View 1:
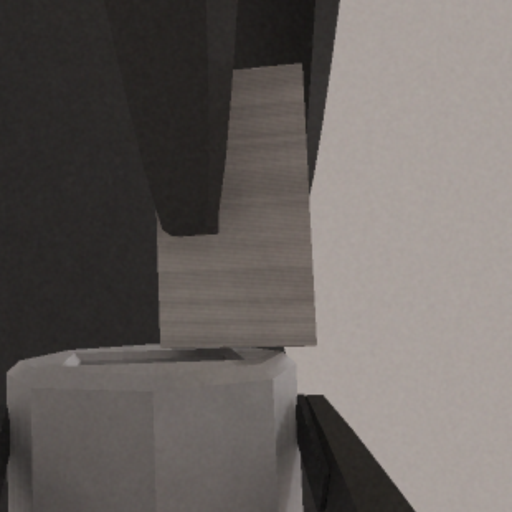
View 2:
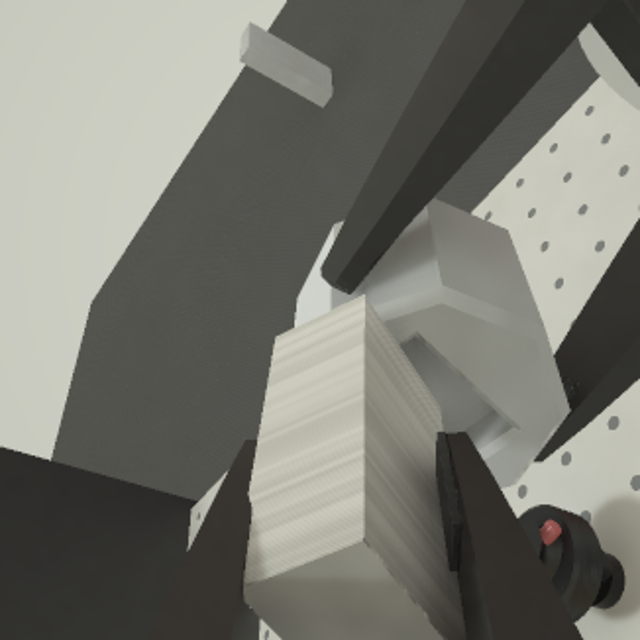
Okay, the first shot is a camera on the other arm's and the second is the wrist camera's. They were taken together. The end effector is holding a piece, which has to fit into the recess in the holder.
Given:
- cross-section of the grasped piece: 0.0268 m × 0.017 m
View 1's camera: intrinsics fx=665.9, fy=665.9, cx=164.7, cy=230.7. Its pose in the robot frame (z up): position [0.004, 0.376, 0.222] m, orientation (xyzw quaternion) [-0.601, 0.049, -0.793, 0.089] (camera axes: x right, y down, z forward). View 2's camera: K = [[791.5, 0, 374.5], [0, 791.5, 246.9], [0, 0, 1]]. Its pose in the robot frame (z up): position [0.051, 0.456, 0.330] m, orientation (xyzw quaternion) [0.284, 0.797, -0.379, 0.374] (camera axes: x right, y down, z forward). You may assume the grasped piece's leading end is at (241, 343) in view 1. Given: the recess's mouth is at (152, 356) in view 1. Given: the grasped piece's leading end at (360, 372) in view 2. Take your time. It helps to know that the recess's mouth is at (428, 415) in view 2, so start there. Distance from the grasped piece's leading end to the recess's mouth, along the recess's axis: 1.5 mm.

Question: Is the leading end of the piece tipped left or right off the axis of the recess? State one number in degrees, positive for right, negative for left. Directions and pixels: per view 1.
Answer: 0.0
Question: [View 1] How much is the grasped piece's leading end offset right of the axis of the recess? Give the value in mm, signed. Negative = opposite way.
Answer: 16.2
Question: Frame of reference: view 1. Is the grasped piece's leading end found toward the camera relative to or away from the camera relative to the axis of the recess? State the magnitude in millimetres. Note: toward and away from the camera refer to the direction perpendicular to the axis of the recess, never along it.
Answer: Away, 2.7 mm
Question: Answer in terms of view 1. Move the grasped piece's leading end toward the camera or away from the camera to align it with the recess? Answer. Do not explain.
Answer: Toward
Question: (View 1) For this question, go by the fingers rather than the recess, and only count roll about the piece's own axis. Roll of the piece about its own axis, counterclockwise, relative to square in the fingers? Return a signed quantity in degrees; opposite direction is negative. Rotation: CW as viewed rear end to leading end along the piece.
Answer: 28.6
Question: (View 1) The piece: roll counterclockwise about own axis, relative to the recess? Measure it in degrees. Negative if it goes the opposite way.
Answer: -13.0
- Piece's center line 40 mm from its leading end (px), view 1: (232, 130)
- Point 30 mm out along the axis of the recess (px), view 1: (147, 191)
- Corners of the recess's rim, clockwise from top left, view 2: (338, 398), (415, 340), (514, 432), (439, 482)
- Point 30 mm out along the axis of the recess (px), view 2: (445, 551)
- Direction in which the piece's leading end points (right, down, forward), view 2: [-0.01, -0.49, 0.87]
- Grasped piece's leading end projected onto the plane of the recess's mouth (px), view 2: (360, 366)
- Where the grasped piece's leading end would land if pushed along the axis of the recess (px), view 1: (241, 352)
